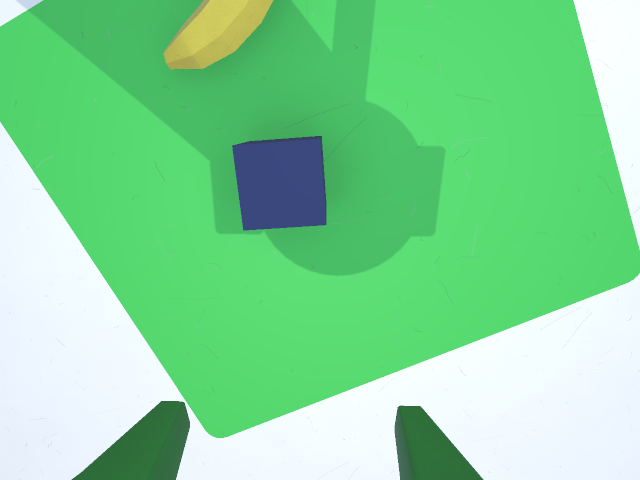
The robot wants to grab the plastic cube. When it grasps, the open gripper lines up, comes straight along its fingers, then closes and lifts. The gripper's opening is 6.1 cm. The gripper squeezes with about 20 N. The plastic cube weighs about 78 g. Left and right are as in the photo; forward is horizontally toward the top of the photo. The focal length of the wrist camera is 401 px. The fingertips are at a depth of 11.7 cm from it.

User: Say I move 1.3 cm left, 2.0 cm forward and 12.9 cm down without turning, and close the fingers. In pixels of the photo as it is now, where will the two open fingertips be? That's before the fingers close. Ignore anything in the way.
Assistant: (236, 231) and (340, 232)

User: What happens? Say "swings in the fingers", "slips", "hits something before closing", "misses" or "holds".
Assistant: misses
